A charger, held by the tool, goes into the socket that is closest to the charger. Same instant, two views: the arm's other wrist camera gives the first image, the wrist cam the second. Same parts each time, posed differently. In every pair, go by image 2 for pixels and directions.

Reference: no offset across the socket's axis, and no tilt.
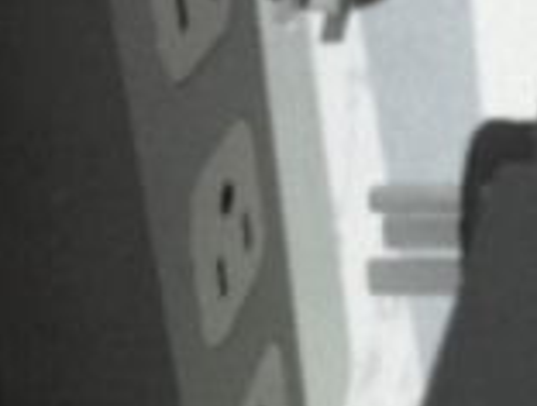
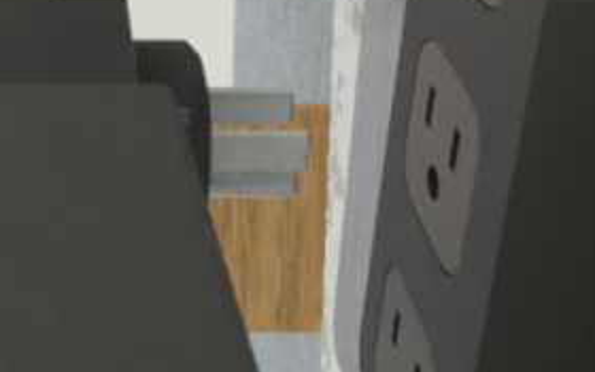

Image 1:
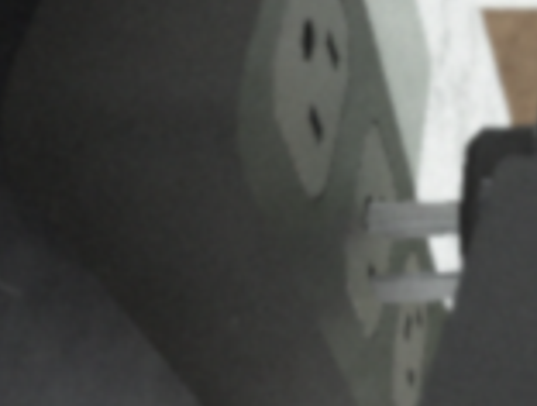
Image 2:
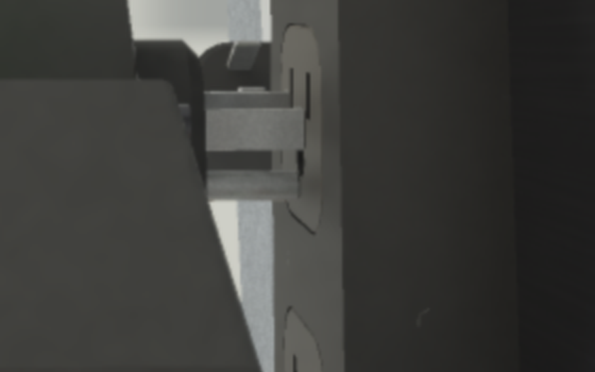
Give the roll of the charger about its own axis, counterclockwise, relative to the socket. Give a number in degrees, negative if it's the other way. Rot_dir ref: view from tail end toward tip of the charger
-8

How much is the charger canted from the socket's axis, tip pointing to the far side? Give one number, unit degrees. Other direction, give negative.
-2

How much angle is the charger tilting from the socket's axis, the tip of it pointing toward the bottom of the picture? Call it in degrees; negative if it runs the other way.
-1
